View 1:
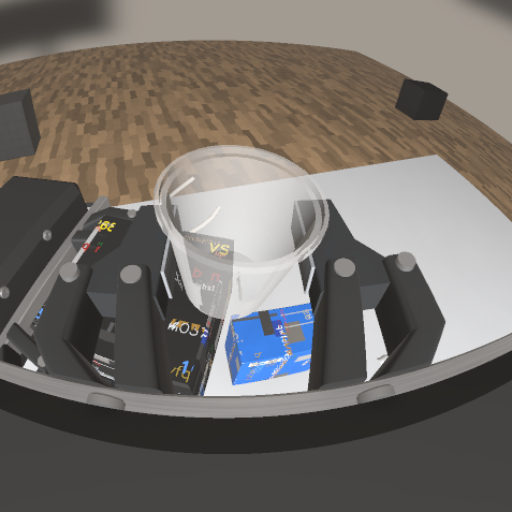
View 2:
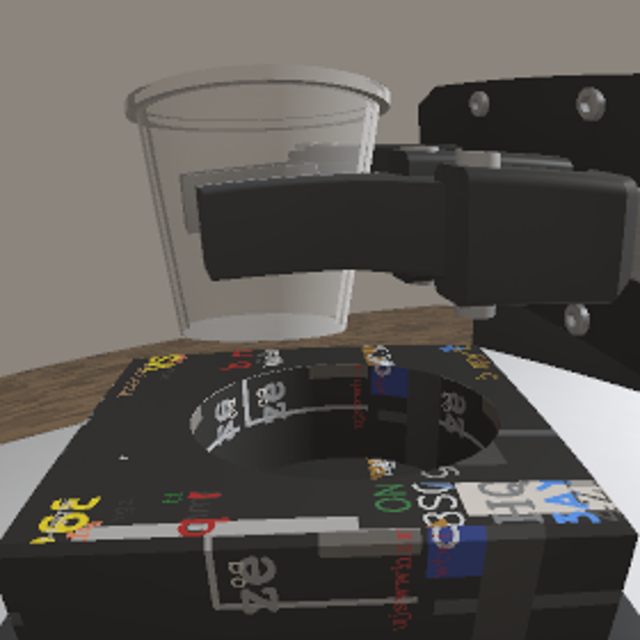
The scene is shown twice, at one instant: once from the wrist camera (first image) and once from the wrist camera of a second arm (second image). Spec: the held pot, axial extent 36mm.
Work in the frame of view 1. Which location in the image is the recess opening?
[127, 293]
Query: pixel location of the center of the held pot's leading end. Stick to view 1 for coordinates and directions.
[226, 282]
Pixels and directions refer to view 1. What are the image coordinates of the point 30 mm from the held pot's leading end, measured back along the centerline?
[240, 211]
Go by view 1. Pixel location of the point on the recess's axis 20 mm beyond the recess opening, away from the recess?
[110, 251]
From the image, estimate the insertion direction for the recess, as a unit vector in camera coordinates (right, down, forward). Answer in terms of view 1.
[-0.01, 0.79, 0.61]
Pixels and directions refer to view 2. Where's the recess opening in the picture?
[345, 408]
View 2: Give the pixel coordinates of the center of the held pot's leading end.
[263, 328]
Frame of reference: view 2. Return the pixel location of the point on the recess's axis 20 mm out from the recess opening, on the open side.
[341, 228]
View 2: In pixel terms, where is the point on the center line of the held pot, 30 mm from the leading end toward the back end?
[258, 132]
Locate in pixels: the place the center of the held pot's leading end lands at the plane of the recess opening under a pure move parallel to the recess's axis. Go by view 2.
[264, 345]
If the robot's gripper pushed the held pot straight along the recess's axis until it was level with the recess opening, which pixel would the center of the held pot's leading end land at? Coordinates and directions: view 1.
[226, 287]
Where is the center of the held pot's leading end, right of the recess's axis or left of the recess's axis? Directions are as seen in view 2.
left
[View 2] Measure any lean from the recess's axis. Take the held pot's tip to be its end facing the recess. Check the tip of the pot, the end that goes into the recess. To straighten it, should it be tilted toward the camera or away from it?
Away from it
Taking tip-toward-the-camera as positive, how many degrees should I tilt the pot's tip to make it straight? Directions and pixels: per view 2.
-6 degrees
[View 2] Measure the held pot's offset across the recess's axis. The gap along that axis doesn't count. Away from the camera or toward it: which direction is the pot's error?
Away from the camera.
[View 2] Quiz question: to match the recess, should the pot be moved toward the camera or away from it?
Toward it
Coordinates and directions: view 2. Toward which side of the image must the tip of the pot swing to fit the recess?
Right
